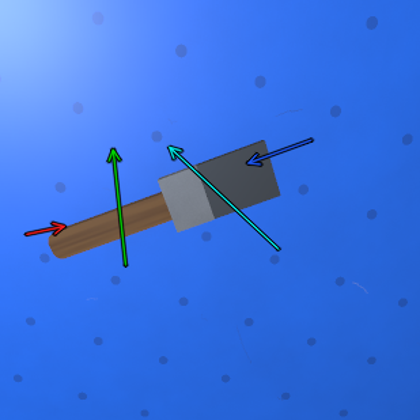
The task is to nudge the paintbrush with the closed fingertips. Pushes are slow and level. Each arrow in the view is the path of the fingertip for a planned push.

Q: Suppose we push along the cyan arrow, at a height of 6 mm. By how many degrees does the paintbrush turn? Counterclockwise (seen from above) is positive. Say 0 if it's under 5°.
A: 40
